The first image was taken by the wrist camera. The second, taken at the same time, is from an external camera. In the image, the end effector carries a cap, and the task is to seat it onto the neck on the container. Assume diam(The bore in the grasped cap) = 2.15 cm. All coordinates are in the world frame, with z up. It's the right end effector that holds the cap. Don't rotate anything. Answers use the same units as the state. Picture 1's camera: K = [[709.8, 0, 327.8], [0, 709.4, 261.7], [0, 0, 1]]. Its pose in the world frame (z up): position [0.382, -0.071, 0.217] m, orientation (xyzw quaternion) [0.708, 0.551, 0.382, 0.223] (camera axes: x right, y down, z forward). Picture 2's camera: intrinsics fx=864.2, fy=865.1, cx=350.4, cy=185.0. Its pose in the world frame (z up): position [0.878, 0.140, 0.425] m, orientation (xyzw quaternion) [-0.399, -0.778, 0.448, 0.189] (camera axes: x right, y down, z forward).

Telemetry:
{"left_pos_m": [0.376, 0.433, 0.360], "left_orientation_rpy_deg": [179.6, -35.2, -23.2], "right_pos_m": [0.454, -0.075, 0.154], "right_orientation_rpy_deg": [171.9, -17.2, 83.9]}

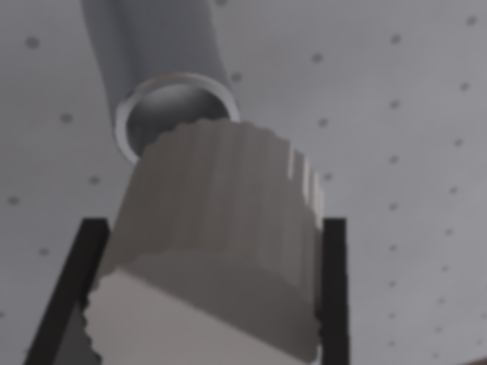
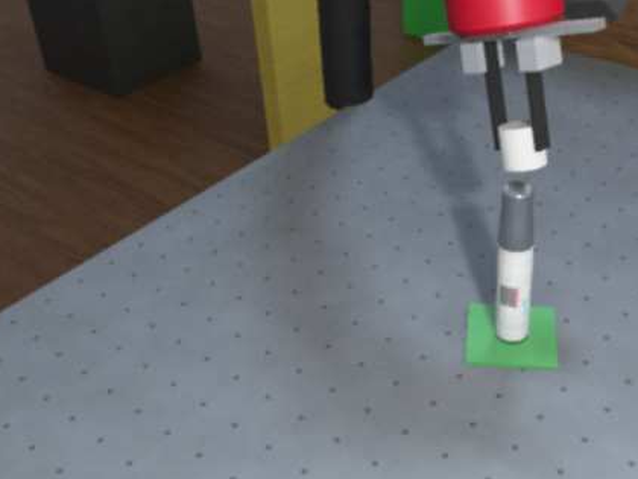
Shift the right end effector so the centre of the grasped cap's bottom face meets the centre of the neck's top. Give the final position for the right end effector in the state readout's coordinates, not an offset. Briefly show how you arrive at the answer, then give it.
Now at [0.454, -0.075, 0.154]
Move by [0.000, -0.004, -0.018]
x: 0.454 + 0.000 = 0.454
y: -0.075 - 0.004 = -0.079
z: 0.154 - 0.018 = 0.136
Final answer: [0.454, -0.079, 0.136]
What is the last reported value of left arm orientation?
[179.6, -35.2, -23.2]
